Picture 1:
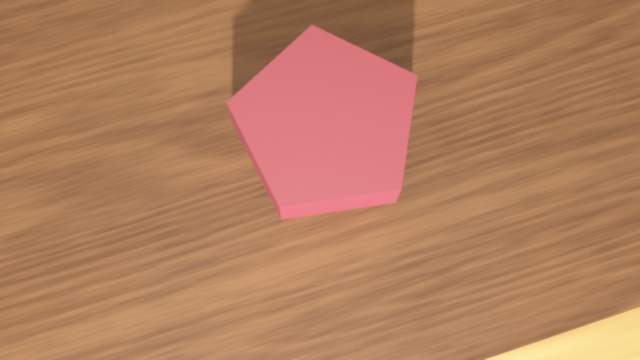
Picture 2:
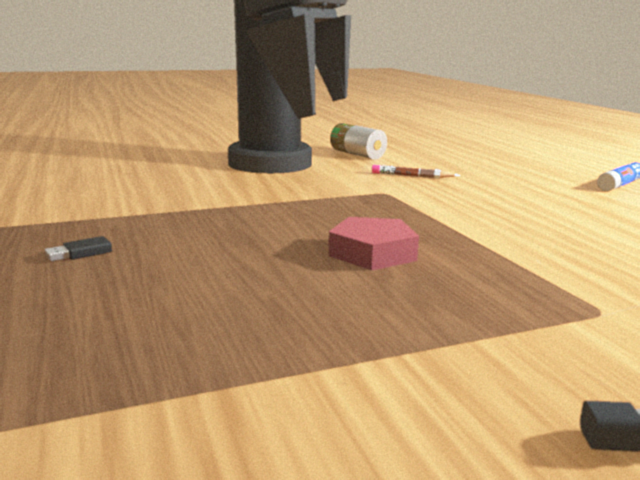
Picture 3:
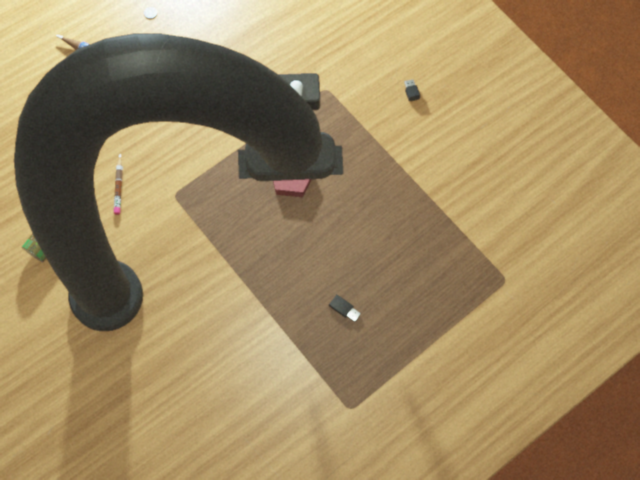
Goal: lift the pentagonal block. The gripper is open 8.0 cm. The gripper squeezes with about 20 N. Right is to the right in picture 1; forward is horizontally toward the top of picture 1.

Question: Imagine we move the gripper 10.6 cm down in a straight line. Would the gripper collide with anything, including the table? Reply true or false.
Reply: true
